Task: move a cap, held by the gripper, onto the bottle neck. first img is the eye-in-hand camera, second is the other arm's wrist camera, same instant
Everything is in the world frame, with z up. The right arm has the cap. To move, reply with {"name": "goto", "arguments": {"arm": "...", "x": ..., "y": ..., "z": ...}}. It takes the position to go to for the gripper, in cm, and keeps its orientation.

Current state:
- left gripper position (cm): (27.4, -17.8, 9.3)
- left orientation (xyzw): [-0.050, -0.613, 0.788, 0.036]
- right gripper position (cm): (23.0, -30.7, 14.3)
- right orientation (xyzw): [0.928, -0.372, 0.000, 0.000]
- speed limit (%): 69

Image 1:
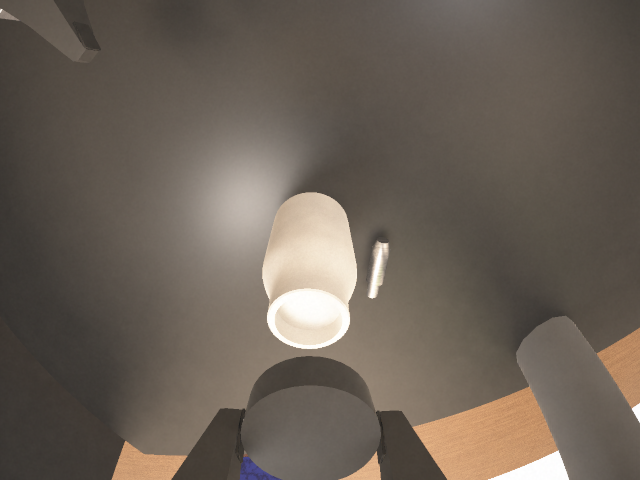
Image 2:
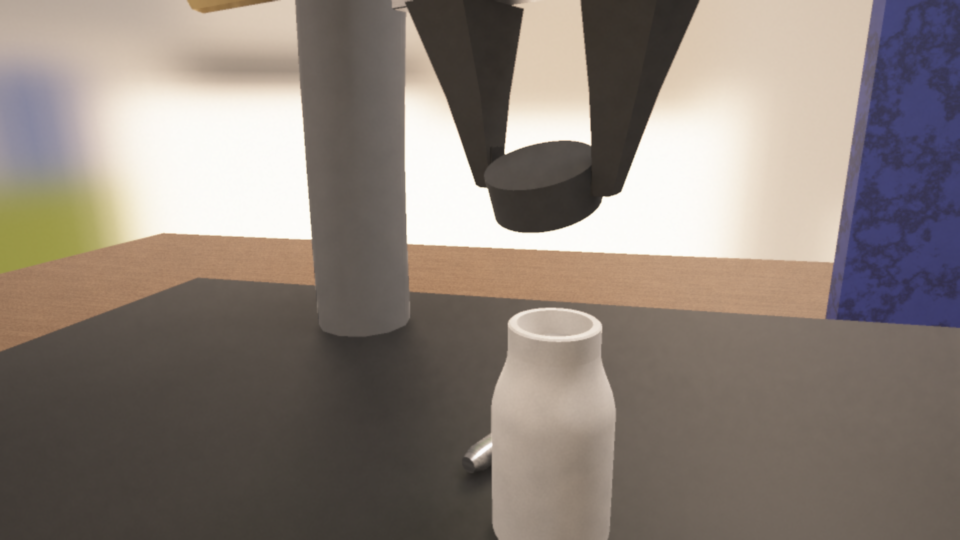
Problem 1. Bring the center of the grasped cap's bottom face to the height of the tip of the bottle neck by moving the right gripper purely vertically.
{"name": "goto", "arguments": {"arm": "right", "x": 23.0, "y": -30.7, "z": 9.6}}

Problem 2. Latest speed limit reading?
69%

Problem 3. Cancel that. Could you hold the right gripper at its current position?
{"name": "goto", "arguments": {"arm": "right", "x": 23.0, "y": -30.7, "z": 14.3}}
